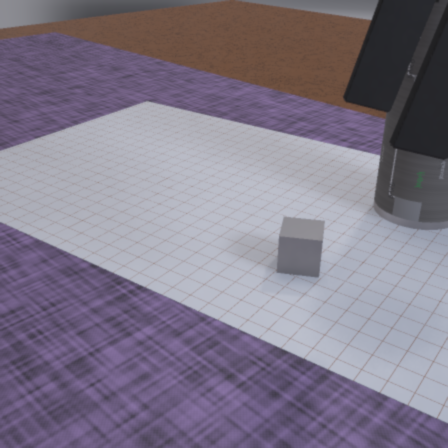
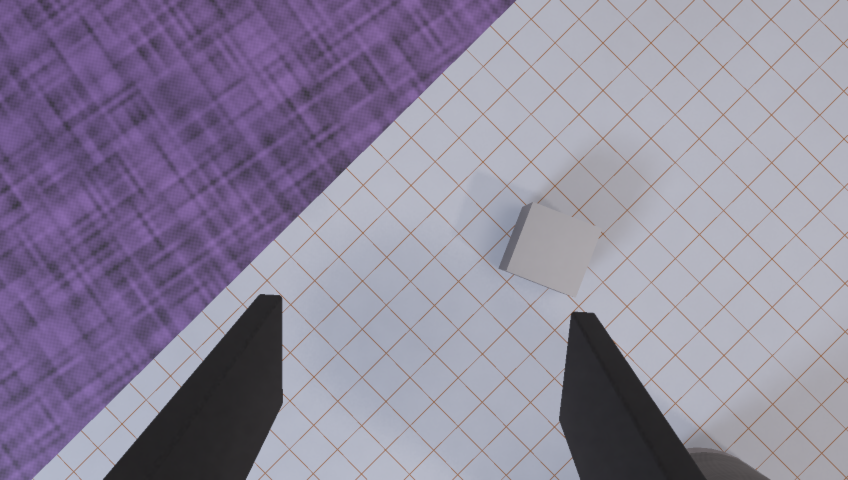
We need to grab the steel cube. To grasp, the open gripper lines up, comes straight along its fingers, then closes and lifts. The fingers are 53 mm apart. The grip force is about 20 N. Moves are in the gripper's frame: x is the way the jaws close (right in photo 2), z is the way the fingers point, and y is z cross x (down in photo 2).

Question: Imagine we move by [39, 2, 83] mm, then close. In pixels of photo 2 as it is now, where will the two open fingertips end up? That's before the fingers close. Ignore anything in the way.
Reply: [469, 254] and [636, 264]

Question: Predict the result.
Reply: It's held firmly, and lifts cleanly.
